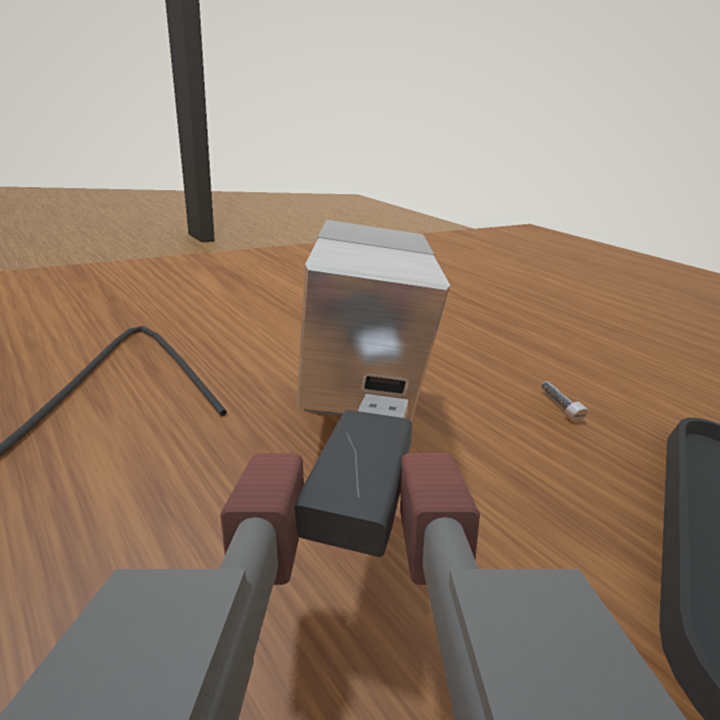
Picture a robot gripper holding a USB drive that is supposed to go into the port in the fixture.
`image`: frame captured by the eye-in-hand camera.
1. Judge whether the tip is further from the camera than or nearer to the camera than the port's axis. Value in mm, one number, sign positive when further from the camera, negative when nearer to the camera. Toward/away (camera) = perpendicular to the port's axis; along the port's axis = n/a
-2.6

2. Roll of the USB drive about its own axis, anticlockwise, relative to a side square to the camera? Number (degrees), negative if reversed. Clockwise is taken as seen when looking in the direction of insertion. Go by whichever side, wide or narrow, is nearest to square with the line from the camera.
16

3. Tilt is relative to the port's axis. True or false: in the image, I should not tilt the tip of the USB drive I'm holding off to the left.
False

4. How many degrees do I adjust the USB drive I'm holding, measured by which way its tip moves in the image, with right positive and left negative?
-13°

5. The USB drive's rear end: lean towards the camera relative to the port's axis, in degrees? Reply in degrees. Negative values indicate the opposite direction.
7

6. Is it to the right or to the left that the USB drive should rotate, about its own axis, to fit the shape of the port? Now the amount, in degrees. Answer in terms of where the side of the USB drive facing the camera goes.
9 degrees right

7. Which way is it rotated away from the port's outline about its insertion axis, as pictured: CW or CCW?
CCW
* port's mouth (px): (384, 385)
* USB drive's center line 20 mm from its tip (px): (369, 447)
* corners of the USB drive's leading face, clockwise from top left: (365, 393), (408, 399), (407, 413), (365, 406)
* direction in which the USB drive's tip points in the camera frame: [0.26, -0.41, 0.88]
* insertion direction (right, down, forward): [0.02, -0.52, 0.85]
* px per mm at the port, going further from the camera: 2.6
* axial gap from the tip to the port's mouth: 12.5 mm
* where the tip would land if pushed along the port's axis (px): (384, 378)
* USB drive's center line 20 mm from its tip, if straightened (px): (390, 456)
